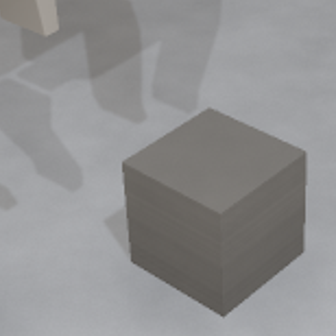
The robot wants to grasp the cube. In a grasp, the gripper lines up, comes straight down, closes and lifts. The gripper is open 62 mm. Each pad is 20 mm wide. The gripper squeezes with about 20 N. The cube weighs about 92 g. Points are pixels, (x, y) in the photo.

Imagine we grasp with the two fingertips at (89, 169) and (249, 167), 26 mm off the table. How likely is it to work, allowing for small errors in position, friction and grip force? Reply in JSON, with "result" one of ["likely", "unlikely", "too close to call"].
{"result": "unlikely"}
